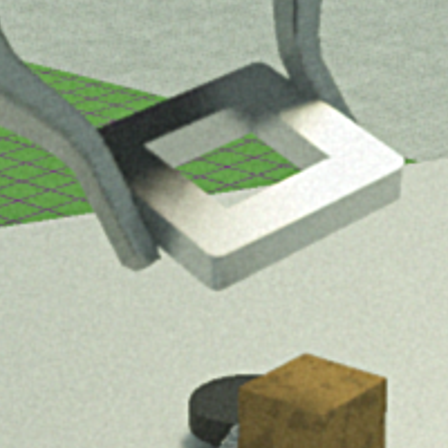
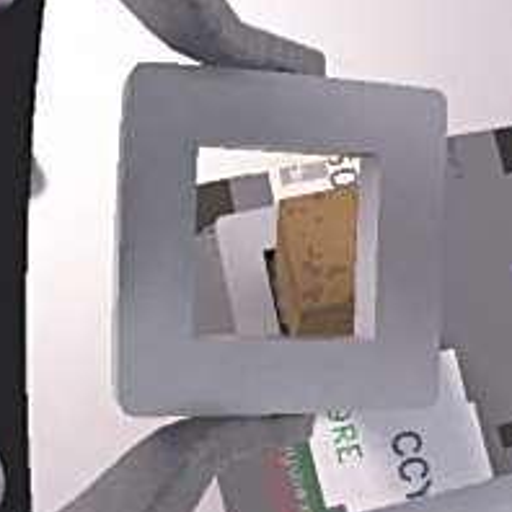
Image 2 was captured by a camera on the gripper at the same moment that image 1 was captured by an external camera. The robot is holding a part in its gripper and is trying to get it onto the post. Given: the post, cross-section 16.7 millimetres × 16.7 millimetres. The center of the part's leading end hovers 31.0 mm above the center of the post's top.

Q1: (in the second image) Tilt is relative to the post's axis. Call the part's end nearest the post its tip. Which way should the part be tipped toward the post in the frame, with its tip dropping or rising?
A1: dropping
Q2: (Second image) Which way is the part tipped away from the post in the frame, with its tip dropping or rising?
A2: rising
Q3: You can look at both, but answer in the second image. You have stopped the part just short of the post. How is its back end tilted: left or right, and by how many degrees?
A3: Right, 15°
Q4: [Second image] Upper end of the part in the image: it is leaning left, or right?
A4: right
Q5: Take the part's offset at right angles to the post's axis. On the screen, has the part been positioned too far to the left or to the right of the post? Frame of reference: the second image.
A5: It has been positioned too far to the left.
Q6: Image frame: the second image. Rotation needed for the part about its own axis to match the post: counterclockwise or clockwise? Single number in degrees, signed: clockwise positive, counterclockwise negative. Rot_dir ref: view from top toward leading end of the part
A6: -12
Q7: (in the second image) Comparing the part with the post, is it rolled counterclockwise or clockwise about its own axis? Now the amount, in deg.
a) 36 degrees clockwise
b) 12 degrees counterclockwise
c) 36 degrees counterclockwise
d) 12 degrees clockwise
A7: d
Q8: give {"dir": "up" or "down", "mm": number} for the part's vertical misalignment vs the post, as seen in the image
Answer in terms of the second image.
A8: {"dir": "down", "mm": 7}
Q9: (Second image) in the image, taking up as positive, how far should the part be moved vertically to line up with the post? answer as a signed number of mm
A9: +7 mm
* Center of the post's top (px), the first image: (313, 382)
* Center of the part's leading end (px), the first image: (239, 186)
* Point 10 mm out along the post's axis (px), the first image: (314, 322)
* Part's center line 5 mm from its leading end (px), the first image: (239, 160)
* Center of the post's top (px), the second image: (345, 242)
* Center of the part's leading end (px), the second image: (272, 243)
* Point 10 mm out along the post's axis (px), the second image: (351, 227)
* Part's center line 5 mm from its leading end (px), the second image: (283, 243)
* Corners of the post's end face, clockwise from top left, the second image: (278, 199), (388, 177), (413, 286), (302, 310)
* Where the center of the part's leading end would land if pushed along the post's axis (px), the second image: (270, 287)
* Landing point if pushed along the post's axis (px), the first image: (237, 372)
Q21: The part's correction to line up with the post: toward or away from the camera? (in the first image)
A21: Toward
